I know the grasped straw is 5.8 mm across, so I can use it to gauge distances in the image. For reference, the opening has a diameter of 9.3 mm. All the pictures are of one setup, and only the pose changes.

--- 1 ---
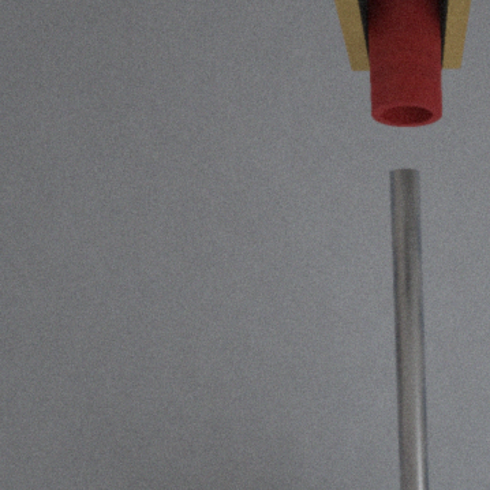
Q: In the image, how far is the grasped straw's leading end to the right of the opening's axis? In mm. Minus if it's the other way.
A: -0.8
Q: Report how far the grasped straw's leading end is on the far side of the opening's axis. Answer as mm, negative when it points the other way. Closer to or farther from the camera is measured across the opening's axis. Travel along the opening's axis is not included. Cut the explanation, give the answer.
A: 3.2
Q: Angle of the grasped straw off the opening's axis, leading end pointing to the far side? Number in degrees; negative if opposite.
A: 0
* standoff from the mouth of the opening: 9.4 mm

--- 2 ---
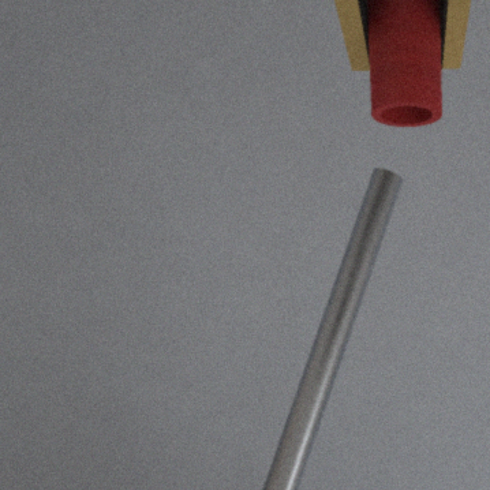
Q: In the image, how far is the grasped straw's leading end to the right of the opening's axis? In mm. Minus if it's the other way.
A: -3.8
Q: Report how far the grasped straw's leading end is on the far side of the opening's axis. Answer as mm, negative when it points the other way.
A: 0.6
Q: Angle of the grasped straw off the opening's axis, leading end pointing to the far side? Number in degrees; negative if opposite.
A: 7
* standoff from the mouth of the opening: 10.5 mm

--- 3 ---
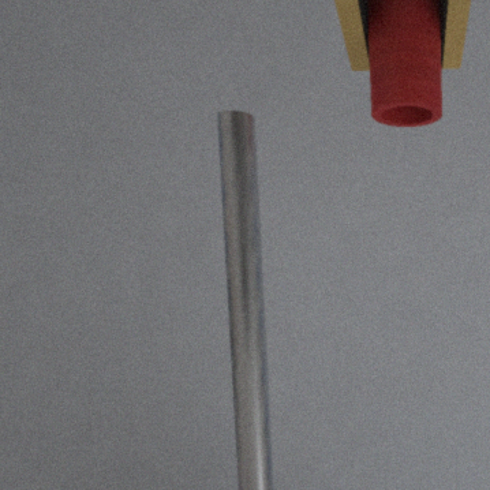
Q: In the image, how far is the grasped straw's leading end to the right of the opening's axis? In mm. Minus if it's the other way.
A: -28.8
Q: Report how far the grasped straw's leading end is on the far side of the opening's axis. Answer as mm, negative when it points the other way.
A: -0.8
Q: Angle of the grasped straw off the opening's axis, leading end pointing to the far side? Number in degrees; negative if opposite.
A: 0
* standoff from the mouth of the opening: 1.9 mm

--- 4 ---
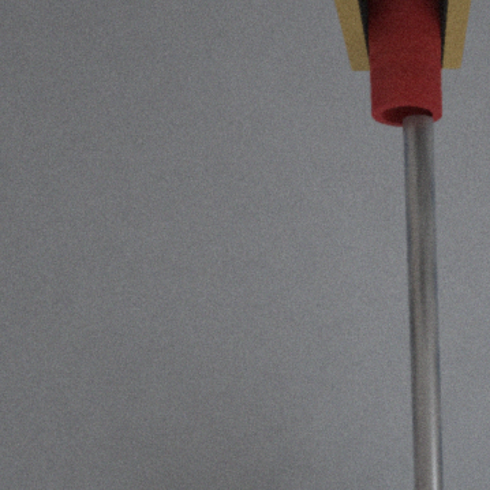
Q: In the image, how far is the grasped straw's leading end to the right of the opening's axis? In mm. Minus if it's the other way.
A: 2.0
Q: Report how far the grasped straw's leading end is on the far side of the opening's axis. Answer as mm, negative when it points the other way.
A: 2.3
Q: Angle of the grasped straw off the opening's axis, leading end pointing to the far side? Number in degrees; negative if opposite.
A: 0
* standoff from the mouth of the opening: 0.2 mm

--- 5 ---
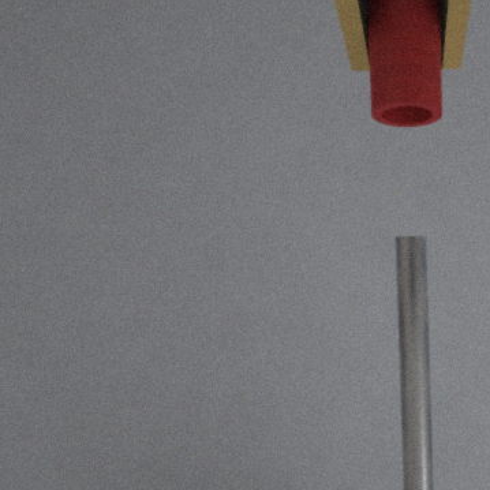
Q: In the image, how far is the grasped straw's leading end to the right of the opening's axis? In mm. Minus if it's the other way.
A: 0.0
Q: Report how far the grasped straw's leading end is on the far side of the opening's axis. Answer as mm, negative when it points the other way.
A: 0.0
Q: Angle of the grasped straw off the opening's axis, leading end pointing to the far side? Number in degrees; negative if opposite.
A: 0
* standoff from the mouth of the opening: 21.9 mm

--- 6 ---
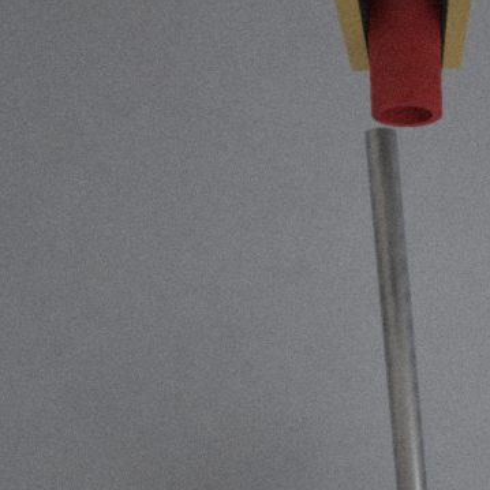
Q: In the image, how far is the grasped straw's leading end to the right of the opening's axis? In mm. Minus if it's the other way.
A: -4.8
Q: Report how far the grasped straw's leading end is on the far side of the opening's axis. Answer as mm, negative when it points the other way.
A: -0.7
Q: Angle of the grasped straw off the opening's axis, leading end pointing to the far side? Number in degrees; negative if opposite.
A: 1
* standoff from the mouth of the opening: 3.3 mm

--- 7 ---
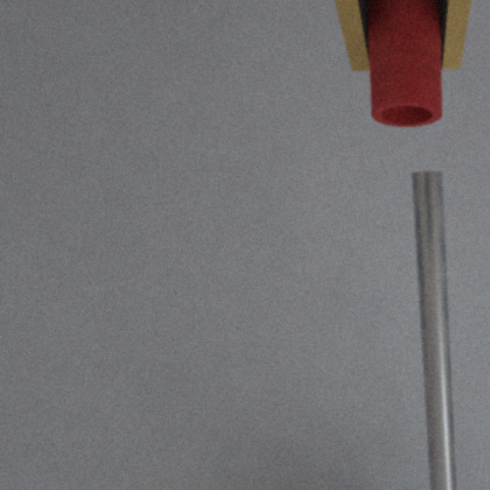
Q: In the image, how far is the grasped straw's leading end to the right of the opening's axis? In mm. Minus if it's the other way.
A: 3.3
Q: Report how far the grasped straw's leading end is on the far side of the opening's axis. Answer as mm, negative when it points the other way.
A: 1.2
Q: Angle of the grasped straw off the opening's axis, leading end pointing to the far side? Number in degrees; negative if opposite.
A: -9
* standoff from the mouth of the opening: 9.9 mm

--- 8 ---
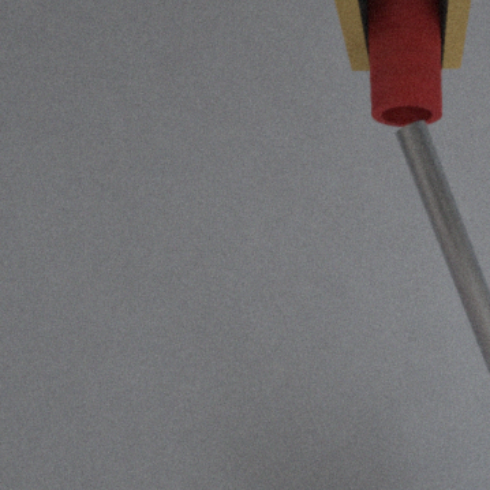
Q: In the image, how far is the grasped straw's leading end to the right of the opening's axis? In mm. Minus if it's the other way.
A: 0.5
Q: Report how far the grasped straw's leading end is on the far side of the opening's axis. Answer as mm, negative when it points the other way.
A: -1.9
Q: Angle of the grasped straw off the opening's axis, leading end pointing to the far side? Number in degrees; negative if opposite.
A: -6
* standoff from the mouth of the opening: 2.7 mm
